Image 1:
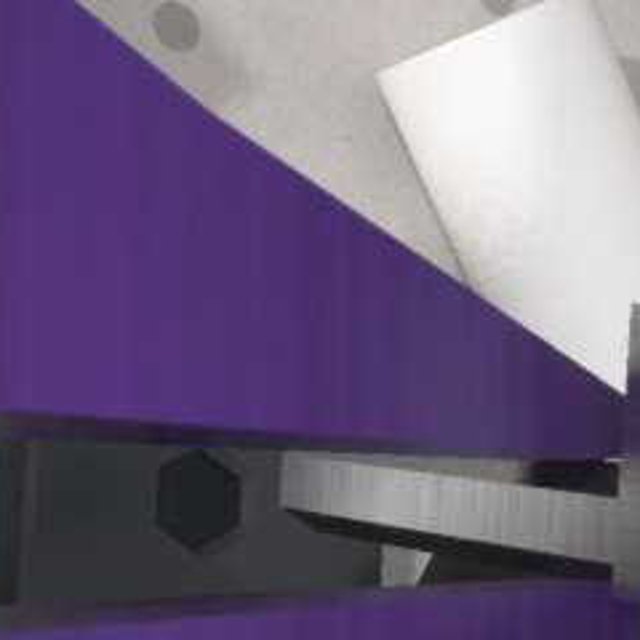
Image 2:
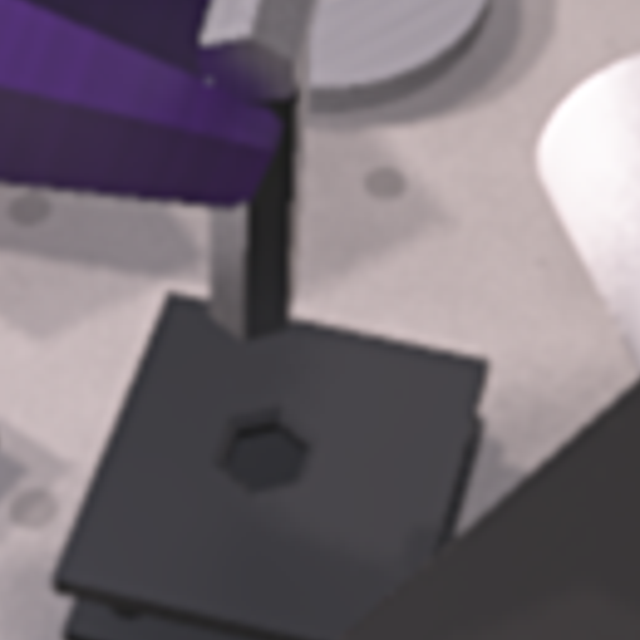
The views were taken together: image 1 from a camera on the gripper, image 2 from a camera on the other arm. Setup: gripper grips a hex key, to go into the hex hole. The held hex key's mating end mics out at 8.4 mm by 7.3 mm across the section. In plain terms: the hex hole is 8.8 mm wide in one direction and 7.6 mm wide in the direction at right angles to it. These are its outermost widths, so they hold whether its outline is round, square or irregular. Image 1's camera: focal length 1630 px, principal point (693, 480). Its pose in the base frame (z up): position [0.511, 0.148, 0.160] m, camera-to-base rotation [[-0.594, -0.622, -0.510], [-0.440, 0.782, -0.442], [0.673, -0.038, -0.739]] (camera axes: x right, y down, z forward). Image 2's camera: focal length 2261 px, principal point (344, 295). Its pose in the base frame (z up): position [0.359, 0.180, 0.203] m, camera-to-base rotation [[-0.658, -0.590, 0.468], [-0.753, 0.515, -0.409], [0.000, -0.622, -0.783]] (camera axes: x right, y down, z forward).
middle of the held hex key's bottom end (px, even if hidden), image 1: (316, 480)
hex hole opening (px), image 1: (207, 499)
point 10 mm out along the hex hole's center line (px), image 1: (258, 496)
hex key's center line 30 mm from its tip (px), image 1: (558, 516)
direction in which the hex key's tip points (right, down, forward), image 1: [-0.72, -0.08, 0.69]
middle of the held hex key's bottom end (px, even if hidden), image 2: (253, 306)
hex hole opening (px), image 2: (266, 449)
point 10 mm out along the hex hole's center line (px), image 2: (263, 389)
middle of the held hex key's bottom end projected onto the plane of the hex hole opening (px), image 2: (260, 440)
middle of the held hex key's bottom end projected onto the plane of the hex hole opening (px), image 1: (198, 489)

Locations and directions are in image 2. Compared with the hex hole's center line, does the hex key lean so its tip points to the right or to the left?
left

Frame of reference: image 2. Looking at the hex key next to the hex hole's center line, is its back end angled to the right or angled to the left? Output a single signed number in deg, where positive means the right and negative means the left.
2

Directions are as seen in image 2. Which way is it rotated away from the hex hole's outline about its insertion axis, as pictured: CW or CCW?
CCW

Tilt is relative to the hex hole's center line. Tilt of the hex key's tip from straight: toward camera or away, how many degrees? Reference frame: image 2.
Away, 8°

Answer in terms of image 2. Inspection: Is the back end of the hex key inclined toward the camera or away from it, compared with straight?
The back end is inclined 8° toward the camera.

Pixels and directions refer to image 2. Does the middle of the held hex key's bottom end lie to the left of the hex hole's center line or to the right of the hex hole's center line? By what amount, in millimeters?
left, 0.6 mm

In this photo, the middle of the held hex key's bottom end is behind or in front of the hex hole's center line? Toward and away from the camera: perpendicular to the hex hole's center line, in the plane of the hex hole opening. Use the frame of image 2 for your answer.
behind

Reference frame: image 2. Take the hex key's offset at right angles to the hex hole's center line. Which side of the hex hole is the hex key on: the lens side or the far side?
the far side
